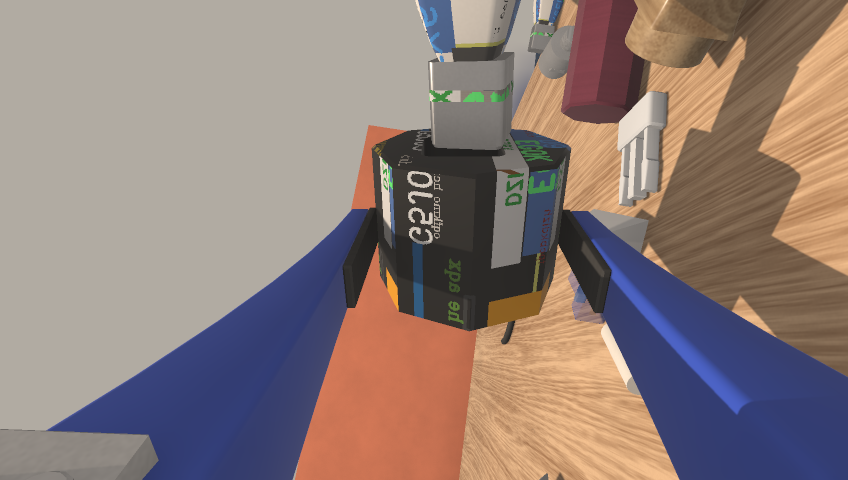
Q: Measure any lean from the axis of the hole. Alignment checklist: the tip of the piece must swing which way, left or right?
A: left
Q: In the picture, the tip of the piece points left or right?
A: right
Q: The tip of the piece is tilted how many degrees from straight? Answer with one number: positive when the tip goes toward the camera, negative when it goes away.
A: -3°
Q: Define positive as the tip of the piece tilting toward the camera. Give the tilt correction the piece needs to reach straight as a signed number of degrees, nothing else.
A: 3
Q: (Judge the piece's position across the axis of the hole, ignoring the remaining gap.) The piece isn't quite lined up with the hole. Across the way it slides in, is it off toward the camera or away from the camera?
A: away
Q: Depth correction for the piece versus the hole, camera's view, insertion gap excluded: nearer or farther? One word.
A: nearer
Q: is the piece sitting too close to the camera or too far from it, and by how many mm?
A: too far from the camera, 4.5 mm
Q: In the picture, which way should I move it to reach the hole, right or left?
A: left
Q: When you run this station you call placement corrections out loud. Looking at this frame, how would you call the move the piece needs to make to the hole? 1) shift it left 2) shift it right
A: 1
